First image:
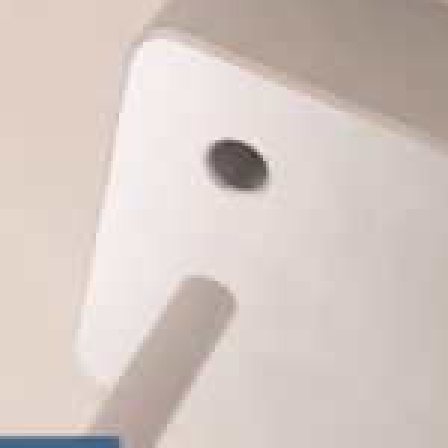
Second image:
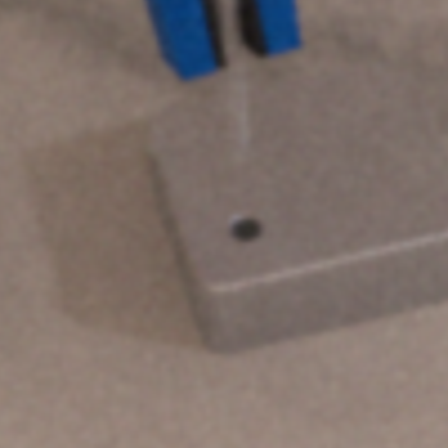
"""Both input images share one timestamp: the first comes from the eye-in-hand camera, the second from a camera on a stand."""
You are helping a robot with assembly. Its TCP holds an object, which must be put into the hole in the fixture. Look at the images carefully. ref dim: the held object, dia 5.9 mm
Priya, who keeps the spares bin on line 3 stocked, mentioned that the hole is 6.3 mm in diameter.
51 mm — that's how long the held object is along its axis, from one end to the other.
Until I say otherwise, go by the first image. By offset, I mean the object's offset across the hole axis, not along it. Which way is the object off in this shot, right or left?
It's off to the right.
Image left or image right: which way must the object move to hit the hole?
Image left
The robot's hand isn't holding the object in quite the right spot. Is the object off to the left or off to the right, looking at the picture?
It's off to the right.
